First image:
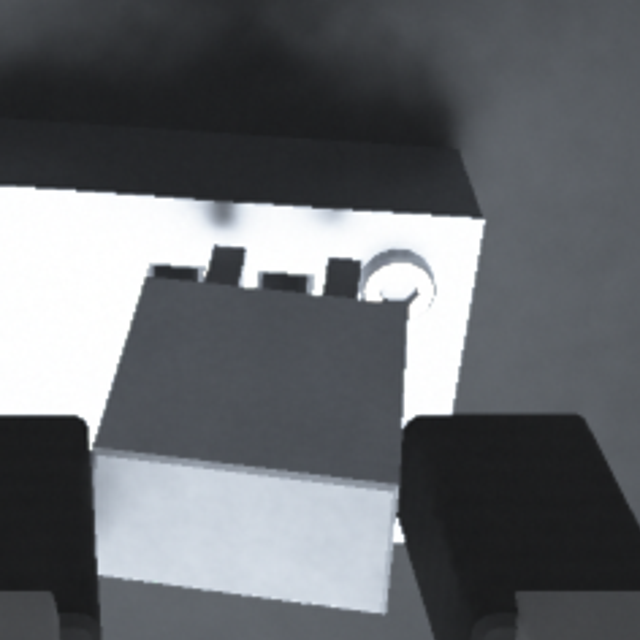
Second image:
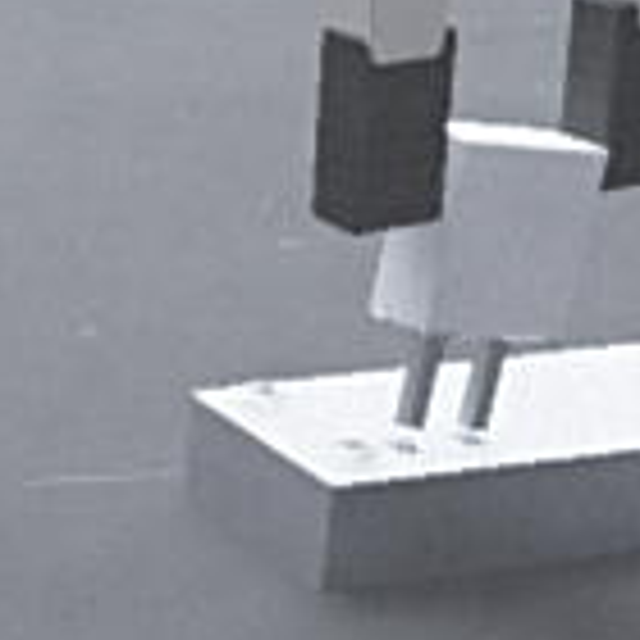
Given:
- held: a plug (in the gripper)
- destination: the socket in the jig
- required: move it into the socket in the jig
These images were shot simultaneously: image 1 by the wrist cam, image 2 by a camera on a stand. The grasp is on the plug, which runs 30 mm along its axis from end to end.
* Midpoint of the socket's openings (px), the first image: (228, 293)
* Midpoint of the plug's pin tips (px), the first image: (286, 266)
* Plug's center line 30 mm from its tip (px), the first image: (239, 529)
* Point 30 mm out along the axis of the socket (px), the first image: (248, 545)
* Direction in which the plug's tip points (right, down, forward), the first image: [0.21, -0.44, 0.87]
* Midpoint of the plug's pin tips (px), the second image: (440, 427)
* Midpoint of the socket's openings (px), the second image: (440, 441)
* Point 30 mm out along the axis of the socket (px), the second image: (477, 162)
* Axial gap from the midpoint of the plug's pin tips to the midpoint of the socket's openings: 3.5 mm
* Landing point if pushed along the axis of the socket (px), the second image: (436, 459)
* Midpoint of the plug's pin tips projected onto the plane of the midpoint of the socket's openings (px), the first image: (282, 243)
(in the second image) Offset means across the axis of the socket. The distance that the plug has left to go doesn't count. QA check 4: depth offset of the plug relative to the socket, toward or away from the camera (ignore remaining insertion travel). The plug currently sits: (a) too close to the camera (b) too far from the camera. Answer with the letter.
a
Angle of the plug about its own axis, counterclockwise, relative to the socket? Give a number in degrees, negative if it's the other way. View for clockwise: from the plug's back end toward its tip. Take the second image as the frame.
3
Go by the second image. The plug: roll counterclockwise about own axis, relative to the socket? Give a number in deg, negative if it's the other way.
3
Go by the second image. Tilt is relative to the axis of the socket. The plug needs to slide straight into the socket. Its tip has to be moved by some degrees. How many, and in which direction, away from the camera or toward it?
7 degrees, away from the camera.
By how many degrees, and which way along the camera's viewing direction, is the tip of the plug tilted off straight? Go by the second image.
7° toward the camera
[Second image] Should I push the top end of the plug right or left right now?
Left
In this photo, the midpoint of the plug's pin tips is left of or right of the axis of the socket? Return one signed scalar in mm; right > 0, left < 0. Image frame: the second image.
-0.2
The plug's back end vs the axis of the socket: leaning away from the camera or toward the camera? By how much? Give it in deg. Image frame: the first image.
0°
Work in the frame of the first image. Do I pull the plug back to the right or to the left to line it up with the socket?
left
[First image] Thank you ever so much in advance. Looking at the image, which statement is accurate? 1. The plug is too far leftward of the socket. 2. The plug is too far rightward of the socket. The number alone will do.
2
